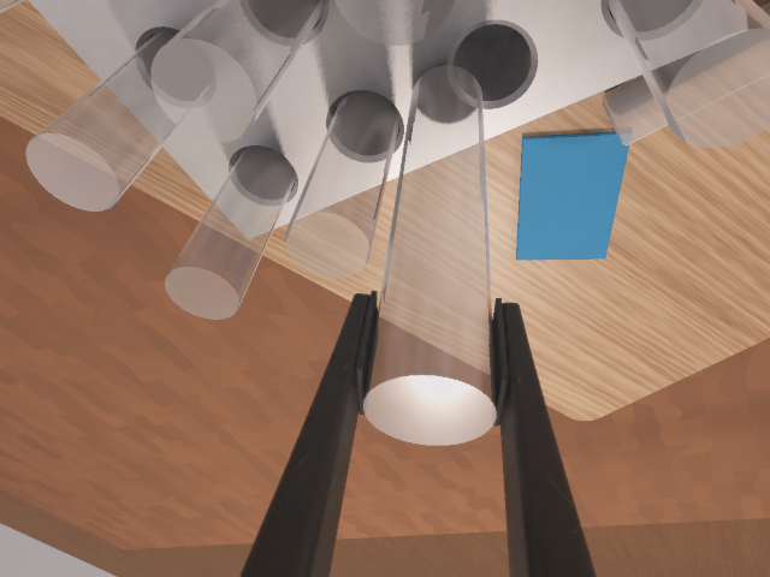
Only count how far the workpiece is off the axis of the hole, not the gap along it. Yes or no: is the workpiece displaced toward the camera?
No
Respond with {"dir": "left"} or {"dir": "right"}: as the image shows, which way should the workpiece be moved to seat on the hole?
{"dir": "right"}
